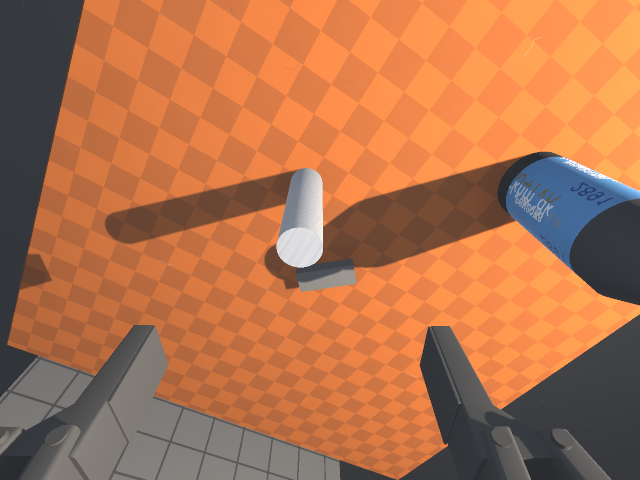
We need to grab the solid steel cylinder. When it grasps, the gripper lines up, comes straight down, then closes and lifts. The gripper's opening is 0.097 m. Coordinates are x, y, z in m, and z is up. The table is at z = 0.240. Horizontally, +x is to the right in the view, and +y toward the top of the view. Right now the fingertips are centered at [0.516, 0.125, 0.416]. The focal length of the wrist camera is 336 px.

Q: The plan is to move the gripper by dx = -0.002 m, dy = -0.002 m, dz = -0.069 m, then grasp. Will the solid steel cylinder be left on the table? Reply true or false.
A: true
